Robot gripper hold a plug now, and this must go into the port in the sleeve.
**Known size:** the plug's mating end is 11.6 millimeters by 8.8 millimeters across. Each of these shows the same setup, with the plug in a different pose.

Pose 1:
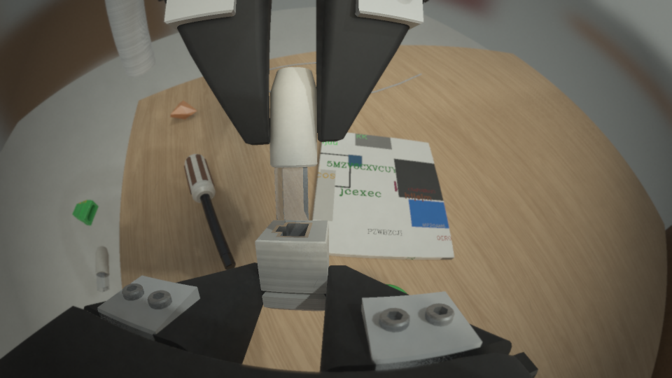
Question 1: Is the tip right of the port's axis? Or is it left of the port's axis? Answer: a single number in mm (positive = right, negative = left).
0.0
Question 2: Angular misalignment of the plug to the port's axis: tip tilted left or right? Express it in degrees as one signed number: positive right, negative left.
0.0
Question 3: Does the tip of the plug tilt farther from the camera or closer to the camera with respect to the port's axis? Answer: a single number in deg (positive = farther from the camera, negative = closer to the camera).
0.1
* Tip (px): (295, 216)
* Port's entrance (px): (295, 229)

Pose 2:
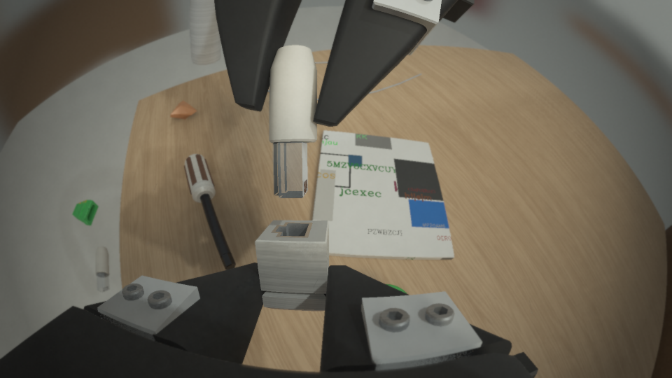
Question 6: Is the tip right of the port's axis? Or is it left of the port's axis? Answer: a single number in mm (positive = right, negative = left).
0.0
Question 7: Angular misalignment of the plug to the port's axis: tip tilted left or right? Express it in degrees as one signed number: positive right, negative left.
0.1
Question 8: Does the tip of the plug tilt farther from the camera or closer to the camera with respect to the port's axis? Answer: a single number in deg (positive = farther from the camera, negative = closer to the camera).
-0.1
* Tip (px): (294, 194)
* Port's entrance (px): (295, 229)

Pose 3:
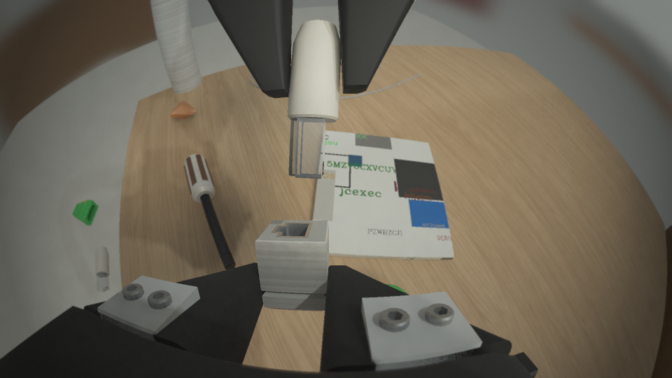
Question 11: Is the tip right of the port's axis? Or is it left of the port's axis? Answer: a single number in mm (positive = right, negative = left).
4.6
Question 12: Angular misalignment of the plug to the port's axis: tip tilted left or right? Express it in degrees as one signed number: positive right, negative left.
-2.8
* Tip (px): (310, 175)
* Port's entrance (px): (295, 229)

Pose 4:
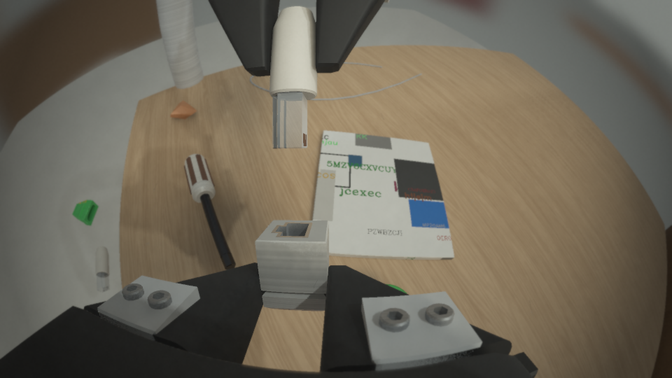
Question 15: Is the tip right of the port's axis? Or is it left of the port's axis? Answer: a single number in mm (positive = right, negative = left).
0.0
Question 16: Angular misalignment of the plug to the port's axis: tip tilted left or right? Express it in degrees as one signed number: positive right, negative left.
0.0
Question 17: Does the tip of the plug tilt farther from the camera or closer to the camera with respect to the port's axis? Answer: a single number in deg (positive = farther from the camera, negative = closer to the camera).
0.0
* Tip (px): (293, 148)
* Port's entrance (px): (295, 229)

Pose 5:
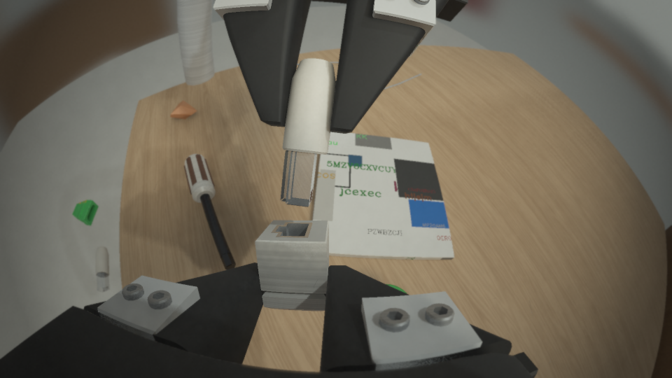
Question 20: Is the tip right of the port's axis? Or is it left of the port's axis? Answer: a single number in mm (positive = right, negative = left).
1.5
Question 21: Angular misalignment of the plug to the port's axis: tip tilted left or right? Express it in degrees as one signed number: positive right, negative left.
-7.2
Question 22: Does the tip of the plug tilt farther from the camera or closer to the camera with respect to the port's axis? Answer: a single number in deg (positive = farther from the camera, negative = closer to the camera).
-0.1
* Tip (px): (299, 201)
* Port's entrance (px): (295, 229)

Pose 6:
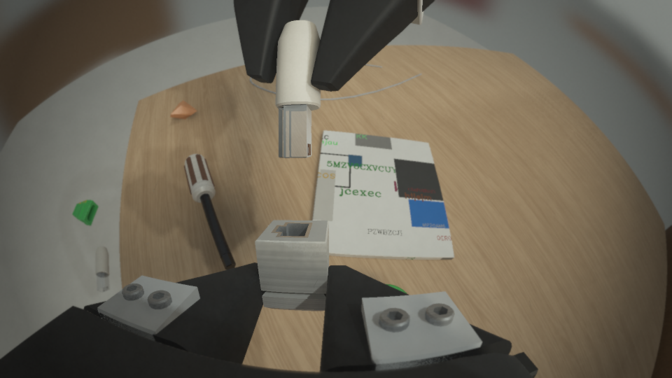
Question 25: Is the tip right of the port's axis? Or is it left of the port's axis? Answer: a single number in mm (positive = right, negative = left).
1.4
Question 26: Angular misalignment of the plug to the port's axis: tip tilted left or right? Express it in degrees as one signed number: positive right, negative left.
0.0
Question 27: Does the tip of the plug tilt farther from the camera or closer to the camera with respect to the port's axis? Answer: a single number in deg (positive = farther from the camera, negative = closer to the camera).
0.0
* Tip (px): (298, 157)
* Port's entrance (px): (295, 229)

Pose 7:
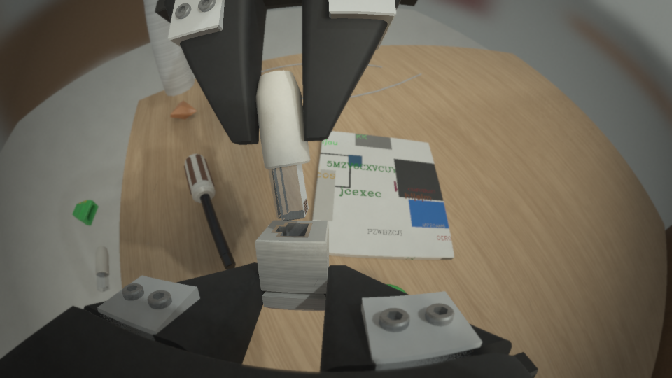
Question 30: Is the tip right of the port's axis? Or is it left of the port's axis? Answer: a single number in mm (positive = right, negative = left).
0.4
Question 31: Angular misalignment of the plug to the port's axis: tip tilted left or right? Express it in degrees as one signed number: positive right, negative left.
7.6
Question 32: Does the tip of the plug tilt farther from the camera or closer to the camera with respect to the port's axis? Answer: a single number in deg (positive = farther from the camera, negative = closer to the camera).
-1.9
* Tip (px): (296, 214)
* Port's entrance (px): (295, 229)

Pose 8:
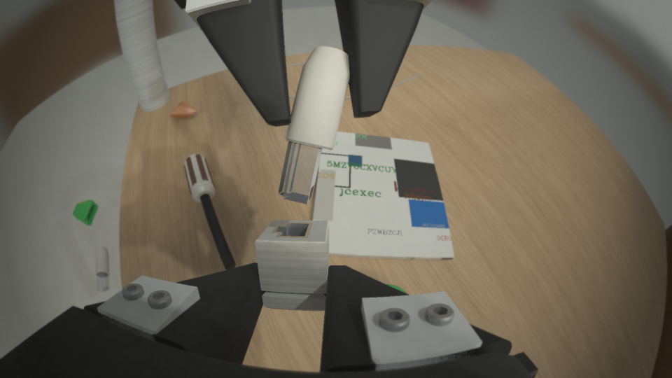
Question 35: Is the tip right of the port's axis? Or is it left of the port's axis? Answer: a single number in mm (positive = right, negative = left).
1.2
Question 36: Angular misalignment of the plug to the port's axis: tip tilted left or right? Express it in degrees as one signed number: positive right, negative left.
-12.6
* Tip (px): (298, 197)
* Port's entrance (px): (295, 229)
